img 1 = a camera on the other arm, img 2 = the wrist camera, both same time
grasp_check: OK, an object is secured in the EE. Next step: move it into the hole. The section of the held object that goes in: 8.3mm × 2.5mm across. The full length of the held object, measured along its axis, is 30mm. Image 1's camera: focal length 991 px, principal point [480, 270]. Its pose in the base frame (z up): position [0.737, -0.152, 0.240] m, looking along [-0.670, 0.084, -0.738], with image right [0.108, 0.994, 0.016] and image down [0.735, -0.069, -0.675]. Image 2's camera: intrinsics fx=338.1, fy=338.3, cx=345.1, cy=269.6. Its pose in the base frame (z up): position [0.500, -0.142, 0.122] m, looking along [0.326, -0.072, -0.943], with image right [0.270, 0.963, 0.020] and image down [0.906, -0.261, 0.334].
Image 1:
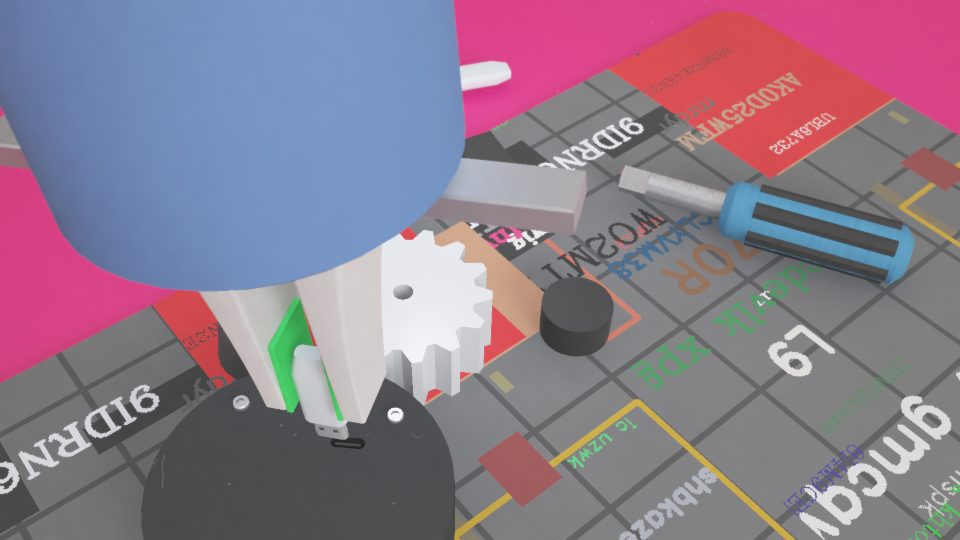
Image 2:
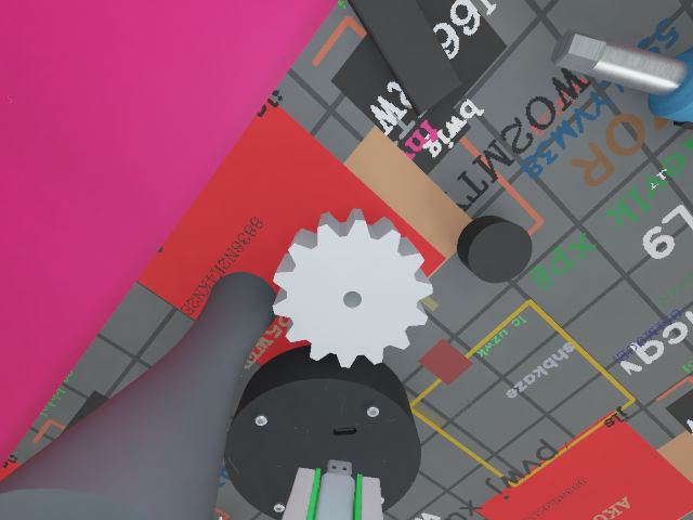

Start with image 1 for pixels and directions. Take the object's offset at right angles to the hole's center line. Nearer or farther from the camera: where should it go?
farther

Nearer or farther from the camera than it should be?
nearer

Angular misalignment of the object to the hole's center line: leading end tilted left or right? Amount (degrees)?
4° right

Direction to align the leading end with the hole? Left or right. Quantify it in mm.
3 mm right

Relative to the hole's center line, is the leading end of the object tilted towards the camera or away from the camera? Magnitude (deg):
5° towards

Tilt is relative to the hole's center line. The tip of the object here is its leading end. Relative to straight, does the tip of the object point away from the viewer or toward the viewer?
toward

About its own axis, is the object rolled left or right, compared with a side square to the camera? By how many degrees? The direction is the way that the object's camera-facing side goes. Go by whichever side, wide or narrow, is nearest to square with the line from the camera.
33° left

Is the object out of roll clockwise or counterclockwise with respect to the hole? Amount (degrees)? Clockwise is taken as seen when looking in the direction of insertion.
10° clockwise

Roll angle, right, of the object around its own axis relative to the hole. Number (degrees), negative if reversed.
-10

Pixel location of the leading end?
[332, 434]

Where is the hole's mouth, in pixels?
[347, 442]

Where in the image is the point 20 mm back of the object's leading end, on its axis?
[318, 381]

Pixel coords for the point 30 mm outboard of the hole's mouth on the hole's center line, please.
[337, 372]

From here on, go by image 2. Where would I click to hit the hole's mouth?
[344, 431]

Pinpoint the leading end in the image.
[340, 463]

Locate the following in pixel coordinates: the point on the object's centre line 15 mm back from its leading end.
[335, 503]

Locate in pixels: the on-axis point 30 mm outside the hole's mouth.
[346, 512]

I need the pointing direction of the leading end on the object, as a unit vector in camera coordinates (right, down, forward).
[0.08, -0.28, 0.96]

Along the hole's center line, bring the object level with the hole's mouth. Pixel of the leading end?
[339, 440]

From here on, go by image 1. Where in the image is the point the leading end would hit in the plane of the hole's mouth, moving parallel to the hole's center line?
[336, 455]

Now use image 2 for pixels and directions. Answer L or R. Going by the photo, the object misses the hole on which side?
L
